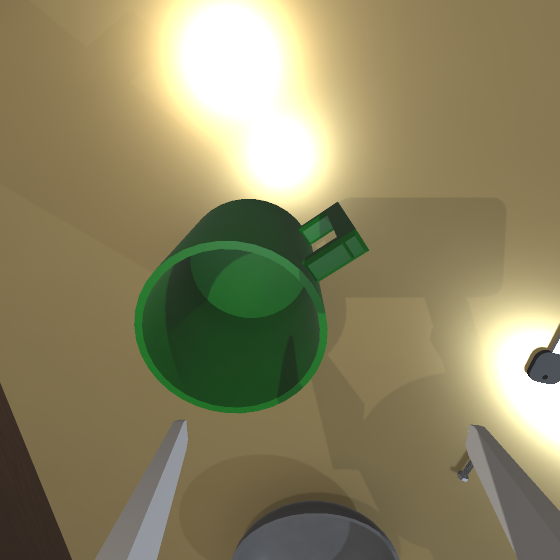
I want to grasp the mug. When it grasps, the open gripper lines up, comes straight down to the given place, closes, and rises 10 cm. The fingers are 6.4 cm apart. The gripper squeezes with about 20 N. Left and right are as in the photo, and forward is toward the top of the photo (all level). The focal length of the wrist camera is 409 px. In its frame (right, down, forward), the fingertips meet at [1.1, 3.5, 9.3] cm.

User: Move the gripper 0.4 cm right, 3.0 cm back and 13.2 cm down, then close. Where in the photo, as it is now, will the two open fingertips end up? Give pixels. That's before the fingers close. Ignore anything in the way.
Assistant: [252, 307] and [367, 309]

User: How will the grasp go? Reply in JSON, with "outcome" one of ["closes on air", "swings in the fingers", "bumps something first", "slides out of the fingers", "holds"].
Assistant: {"outcome": "holds"}

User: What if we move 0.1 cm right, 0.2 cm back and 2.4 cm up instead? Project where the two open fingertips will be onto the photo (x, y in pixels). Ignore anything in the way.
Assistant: [160, 532] and [526, 539]

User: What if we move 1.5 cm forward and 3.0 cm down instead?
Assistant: [206, 314] and [432, 317]

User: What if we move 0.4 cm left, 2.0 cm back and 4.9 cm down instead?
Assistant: [211, 379] and [389, 382]

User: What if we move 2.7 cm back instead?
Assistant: [195, 514] and [450, 519]
